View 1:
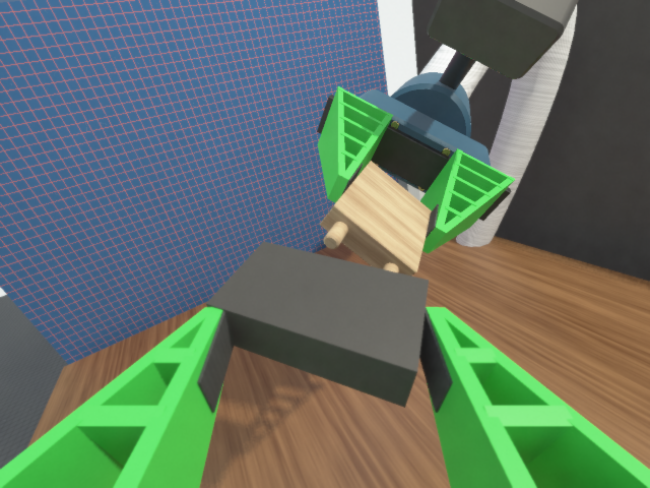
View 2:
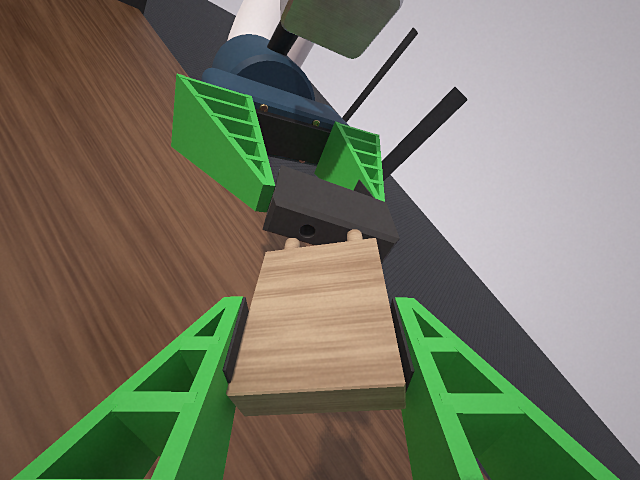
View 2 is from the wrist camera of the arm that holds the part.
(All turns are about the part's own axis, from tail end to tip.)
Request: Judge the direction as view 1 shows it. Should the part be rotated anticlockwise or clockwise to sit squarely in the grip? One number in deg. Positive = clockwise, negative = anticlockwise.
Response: -11
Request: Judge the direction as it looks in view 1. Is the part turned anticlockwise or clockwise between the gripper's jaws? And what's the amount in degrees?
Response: 11° clockwise
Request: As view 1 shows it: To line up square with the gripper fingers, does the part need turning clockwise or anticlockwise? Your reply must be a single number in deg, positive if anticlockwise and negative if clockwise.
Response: 11
